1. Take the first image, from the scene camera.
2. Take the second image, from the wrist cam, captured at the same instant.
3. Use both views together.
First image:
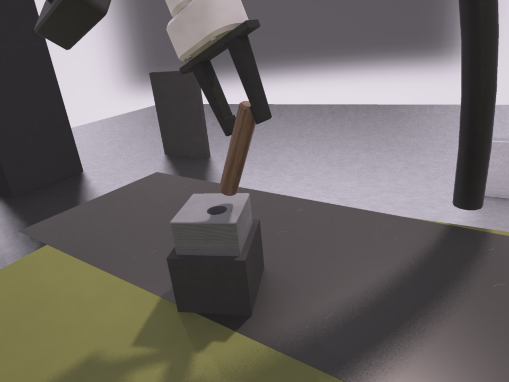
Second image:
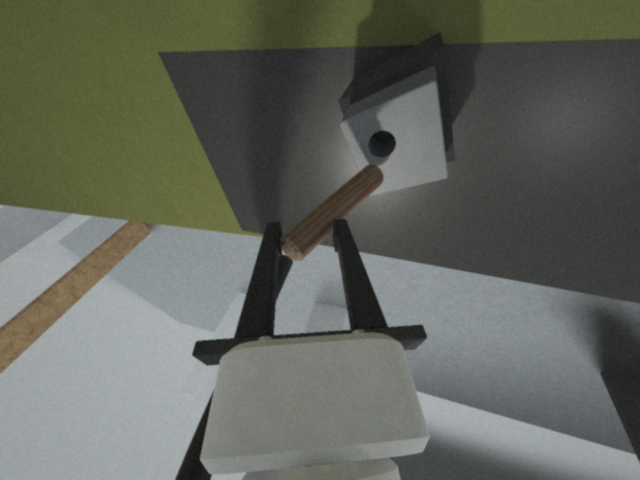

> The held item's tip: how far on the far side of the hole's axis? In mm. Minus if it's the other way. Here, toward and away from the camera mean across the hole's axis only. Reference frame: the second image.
17.6

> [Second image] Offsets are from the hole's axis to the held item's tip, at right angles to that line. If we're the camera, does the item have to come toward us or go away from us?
toward us

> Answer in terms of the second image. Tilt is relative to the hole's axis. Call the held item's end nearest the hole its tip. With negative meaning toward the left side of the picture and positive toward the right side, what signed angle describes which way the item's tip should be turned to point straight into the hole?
-23°

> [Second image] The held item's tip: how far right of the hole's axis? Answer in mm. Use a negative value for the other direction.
-0.1

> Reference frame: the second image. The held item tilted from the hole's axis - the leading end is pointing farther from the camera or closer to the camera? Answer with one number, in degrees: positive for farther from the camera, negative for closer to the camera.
-3

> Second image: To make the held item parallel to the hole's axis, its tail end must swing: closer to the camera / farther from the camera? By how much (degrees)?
3° closer

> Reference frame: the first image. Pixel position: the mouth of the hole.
(216, 210)

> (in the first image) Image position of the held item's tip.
(227, 191)

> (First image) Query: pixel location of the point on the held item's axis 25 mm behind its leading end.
(232, 171)

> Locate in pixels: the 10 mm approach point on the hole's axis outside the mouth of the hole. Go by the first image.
(215, 201)

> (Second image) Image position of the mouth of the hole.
(381, 144)

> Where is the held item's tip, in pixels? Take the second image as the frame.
(374, 174)

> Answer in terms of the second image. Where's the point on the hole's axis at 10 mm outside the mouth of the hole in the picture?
(380, 150)

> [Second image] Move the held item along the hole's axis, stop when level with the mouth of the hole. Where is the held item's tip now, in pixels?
(376, 165)

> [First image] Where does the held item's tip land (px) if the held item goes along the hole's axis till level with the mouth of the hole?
(229, 203)

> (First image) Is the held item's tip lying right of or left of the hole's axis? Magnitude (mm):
13.1 mm right

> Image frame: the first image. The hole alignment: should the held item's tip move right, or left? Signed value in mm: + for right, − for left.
-13.1
